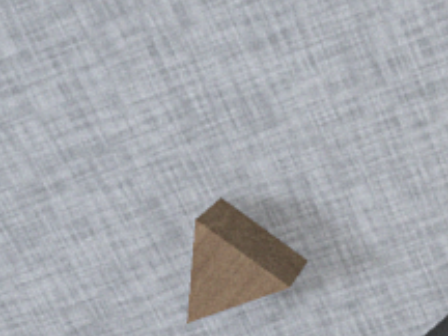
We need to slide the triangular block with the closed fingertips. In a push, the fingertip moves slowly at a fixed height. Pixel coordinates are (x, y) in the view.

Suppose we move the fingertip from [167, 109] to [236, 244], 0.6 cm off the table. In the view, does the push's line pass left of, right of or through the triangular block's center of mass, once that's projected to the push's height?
Through it

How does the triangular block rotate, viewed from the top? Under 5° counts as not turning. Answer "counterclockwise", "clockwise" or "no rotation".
no rotation
